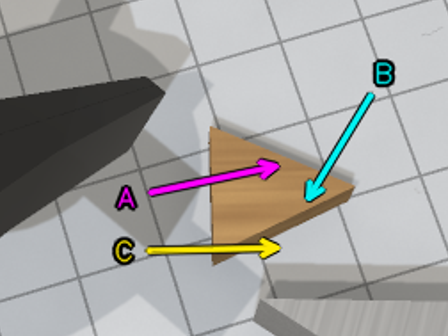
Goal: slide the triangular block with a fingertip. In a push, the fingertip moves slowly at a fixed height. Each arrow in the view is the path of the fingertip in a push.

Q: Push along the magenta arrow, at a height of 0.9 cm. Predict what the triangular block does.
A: It slides, and turns clockwise by about 40° (seen from above).
